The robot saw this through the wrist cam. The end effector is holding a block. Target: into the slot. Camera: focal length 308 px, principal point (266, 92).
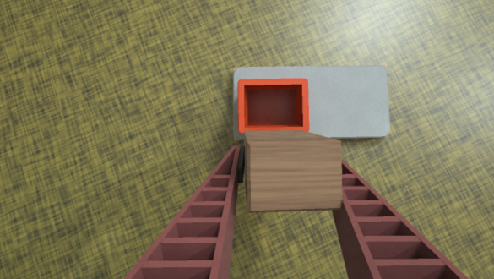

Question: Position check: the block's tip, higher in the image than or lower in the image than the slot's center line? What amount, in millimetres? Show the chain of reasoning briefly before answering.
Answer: Leading end at (273, 151), slot at (273, 105)
Gap along the axis ≈ 1.3 mm
Pushed straight in, it lands at (273, 151)
Its miss has a component of 45.2 px toward the bottom of the picture
Scale that way ≈ 2.05 px/mm
Offset = 45.2 / 2.05 = 22.0 mm
Final answer: lower, 22.0 mm
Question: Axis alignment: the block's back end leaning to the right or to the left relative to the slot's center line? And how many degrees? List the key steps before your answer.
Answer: Leading end at (273, 151)
50 mm back along its center line: (290, 170)
If it were straight, that would be at (277, 169)
The difference has a component of 13.0 px to the right
At about 3.1 px/mm, that's 13.0 / 3.1 = 4.2 mm
Its back end leans asin(4.2 / 50) = 5° that way, so its leading end points to the left
Final answer: right, 5°
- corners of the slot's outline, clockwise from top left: (243, 85), (302, 84), (303, 126), (244, 127)
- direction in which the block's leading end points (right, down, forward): [-0.09, 0.06, 0.99]
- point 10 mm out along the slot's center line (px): (274, 105)
